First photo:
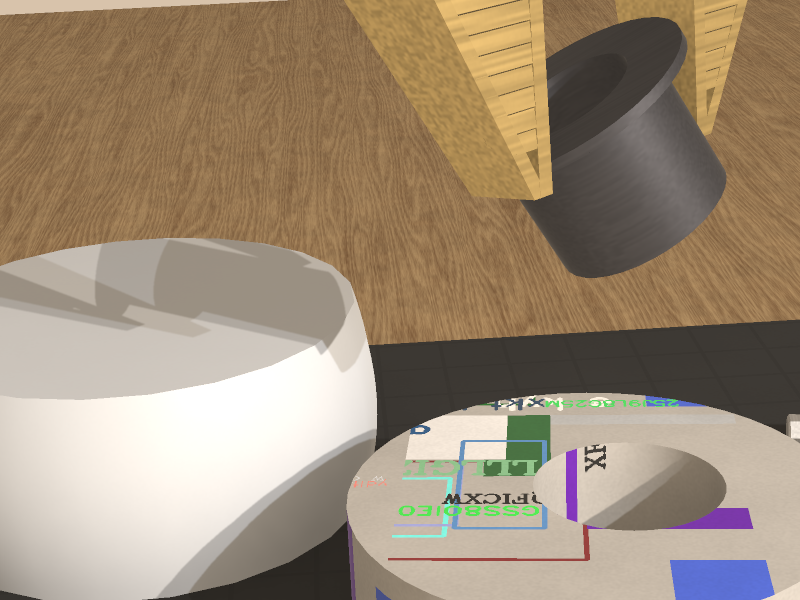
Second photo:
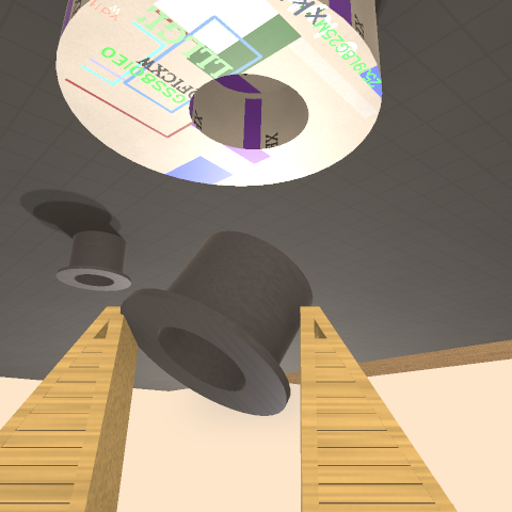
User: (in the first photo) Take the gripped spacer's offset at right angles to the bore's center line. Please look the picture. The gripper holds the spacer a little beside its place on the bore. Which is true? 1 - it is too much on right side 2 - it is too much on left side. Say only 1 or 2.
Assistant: 1

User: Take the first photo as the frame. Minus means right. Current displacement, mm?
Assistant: -2 mm

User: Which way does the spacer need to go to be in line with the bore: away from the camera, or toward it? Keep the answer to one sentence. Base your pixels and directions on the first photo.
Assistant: It needs to go toward the camera.

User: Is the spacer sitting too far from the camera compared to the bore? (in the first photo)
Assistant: Yes

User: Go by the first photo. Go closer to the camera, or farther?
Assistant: Closer.

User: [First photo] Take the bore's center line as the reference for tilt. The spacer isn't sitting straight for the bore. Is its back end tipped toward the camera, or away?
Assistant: Toward

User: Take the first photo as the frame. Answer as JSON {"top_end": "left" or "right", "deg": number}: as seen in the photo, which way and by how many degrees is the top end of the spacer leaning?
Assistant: {"top_end": "left", "deg": 29}
